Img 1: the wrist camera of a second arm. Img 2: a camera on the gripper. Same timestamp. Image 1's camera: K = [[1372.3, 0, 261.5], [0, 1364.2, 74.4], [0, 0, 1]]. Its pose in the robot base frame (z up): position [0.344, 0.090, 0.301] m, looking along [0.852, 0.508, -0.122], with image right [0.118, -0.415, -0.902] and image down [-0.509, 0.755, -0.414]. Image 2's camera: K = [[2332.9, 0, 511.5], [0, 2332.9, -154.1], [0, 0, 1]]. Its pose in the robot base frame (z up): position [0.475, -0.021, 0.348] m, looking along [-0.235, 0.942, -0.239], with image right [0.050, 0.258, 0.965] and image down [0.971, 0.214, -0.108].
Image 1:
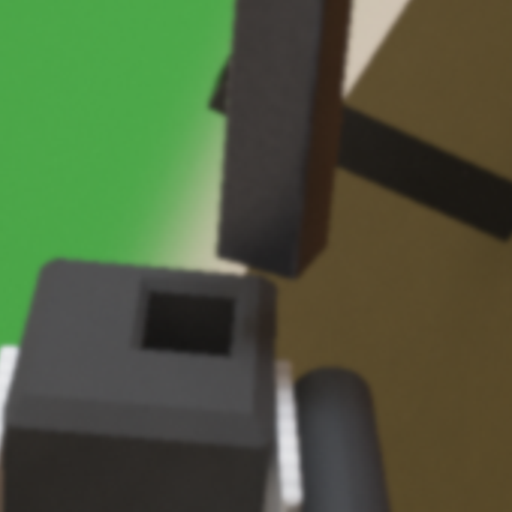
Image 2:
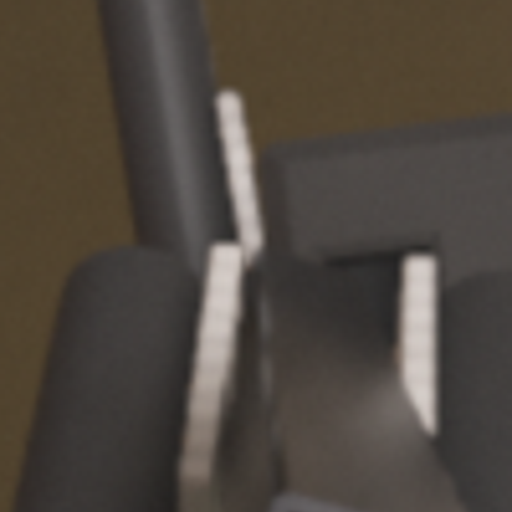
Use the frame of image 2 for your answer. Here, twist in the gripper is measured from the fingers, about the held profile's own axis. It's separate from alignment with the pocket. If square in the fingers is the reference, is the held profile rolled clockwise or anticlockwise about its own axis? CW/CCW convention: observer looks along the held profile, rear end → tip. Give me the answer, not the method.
Clockwise

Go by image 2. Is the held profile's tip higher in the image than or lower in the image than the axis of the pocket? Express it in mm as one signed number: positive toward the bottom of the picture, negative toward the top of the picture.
+1

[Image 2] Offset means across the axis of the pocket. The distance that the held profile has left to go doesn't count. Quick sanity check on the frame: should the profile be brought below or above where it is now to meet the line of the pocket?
Above
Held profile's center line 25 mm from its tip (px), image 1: (291, 43)
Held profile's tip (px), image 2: (292, 313)
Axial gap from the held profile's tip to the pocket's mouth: 11 mm
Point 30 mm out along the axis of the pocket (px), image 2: (393, 288)

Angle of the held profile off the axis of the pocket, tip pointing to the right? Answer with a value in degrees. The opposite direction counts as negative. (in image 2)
-2

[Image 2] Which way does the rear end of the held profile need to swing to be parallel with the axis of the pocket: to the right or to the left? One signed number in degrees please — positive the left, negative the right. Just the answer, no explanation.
+2
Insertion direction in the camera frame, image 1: [-0.09, 0.85, 0.52]
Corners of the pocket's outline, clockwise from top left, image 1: (150, 283), (236, 290), (232, 350), (140, 342)
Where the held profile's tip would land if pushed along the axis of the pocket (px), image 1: (263, 322)
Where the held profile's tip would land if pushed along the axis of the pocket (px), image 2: (292, 318)
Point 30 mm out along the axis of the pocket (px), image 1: (206, 100)
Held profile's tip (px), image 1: (272, 250)
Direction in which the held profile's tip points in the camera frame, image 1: [-0.08, 0.93, 0.36]
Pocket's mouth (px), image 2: (382, 305)

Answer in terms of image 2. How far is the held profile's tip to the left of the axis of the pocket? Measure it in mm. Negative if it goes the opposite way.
+9

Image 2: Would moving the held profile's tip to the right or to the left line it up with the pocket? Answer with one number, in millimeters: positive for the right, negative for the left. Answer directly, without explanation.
+9

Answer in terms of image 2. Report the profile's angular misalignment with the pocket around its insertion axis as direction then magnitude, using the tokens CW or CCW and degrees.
CW 23

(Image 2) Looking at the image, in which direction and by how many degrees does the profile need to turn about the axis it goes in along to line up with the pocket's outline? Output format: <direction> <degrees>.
counterclockwise 23
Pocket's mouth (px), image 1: (190, 316)

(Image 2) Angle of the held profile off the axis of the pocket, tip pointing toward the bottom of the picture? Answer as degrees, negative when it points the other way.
-10

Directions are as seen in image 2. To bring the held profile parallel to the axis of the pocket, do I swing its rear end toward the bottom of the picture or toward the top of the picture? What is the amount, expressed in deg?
Up, 10°

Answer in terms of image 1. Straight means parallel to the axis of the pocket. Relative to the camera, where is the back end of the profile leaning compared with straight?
Away from the camera
